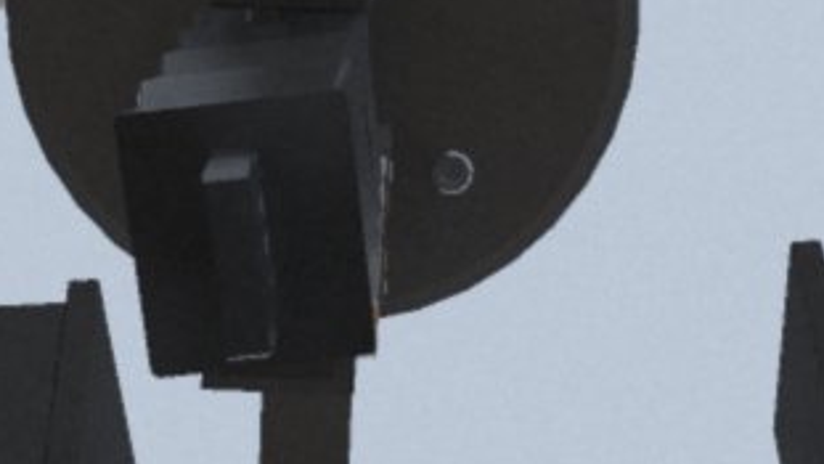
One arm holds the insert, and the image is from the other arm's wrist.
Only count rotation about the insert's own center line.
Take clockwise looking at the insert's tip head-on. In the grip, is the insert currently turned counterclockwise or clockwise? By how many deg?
9° counterclockwise
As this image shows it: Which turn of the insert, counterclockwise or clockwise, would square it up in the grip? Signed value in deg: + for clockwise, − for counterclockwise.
9
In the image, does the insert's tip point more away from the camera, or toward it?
toward
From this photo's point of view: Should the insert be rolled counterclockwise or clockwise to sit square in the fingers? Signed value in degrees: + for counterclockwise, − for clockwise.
-9
